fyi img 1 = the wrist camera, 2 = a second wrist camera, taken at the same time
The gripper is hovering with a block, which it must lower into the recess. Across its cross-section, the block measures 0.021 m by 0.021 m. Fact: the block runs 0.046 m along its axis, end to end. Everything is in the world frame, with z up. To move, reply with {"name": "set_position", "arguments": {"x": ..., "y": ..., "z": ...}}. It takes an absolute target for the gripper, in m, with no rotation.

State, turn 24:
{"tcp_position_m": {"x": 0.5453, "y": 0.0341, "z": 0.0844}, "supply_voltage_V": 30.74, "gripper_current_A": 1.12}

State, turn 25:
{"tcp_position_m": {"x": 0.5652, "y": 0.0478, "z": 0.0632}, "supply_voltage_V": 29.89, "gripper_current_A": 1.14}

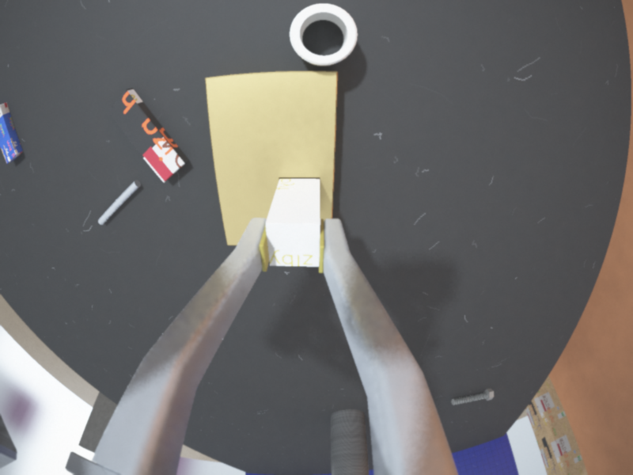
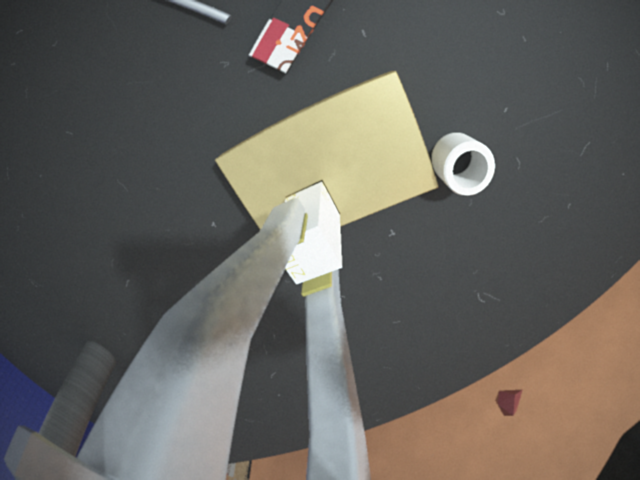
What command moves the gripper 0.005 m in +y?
{"name": "set_position", "arguments": {"x": 0.5652, "y": 0.0528, "z": 0.0632}}
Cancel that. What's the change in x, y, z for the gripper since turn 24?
{"x": 0.0199, "y": 0.0137, "z": -0.0212}
